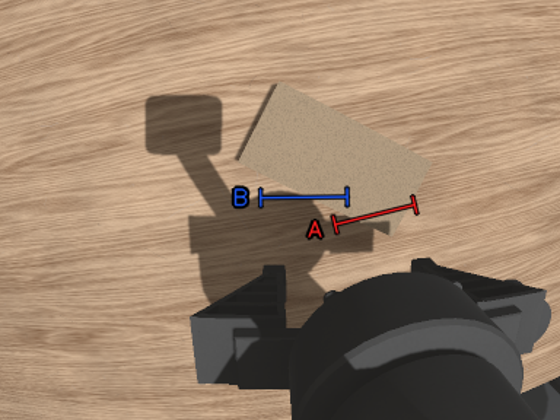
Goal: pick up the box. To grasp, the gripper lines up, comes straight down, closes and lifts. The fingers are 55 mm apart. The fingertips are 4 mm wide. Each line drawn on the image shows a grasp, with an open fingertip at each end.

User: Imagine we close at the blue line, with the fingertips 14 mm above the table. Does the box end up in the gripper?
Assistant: No.
